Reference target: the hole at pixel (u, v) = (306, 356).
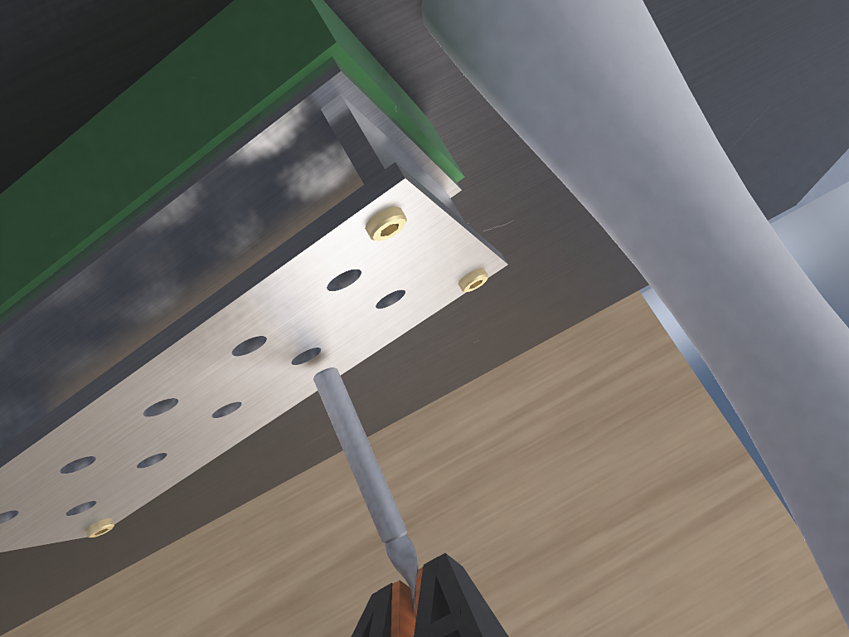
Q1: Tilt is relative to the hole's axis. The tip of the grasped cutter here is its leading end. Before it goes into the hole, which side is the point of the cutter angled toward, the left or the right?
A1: It's angled toward the right.

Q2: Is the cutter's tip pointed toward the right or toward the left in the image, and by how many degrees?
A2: Toward the right, 4°

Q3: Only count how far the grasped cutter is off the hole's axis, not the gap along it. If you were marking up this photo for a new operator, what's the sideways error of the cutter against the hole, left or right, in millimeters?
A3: Right, 1 mm

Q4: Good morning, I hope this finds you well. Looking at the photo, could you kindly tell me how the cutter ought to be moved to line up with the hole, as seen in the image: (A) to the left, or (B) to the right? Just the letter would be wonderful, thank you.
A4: A

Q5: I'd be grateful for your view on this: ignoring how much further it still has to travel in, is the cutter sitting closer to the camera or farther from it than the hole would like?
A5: farther

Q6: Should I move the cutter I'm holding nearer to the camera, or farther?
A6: I should move it nearer.

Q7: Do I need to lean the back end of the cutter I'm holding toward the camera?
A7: Yes.
